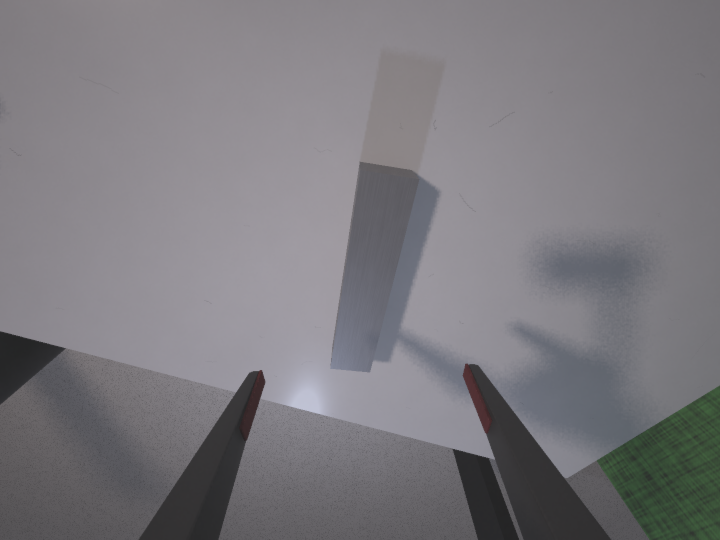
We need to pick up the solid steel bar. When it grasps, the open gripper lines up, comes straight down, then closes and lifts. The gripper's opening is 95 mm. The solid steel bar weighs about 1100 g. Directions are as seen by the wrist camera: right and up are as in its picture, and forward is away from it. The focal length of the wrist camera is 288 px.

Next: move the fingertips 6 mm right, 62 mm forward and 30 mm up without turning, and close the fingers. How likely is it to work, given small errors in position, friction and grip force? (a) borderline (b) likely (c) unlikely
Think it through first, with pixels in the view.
Open fingertips: (302, 299) and (440, 294)
Their height above the table: 28 mm
Way in: clear.
Between the pads: nothing. They close 3 mm short of it.
Answer: c
